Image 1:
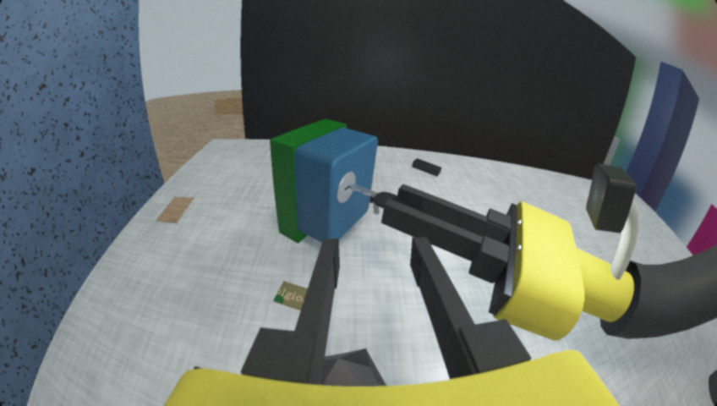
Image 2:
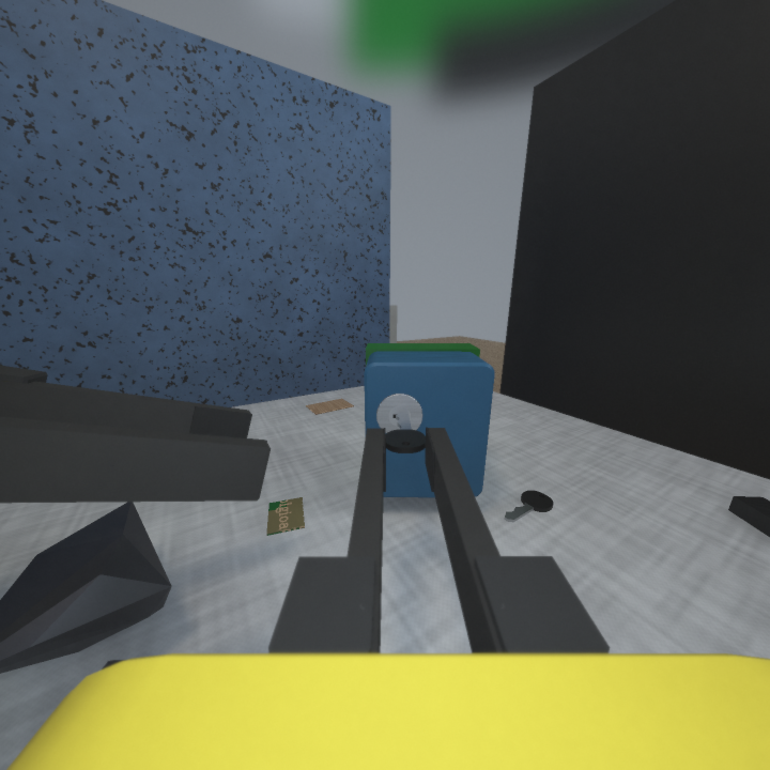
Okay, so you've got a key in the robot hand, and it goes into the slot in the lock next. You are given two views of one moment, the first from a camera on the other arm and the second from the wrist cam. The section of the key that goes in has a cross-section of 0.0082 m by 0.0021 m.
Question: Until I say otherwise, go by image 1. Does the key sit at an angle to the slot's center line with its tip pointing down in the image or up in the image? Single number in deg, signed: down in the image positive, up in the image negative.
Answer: 0
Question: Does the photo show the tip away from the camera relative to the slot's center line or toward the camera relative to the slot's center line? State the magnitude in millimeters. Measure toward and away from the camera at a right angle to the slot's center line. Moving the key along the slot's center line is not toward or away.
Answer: 0 mm
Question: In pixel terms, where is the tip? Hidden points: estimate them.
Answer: (350, 185)
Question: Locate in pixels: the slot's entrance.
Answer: (347, 187)
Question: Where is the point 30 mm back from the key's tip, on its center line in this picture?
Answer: (379, 197)
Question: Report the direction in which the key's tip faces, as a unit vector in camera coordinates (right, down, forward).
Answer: [-0.86, -0.36, 0.37]
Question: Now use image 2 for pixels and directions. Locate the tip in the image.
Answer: (401, 414)
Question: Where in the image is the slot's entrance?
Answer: (399, 416)
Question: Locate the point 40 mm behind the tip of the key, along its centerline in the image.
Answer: (405, 443)
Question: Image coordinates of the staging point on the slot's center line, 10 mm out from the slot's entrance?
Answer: (400, 422)
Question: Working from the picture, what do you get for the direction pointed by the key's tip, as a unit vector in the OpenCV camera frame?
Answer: [0.01, -0.28, 0.96]
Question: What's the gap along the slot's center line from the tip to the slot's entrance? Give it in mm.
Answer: 2 mm
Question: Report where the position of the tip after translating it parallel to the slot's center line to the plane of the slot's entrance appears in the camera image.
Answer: (401, 412)
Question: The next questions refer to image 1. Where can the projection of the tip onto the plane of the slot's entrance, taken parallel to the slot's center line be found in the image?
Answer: (348, 185)
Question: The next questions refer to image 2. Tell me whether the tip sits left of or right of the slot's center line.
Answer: right
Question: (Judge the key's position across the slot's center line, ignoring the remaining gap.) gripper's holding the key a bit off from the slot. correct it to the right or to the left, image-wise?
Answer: to the left
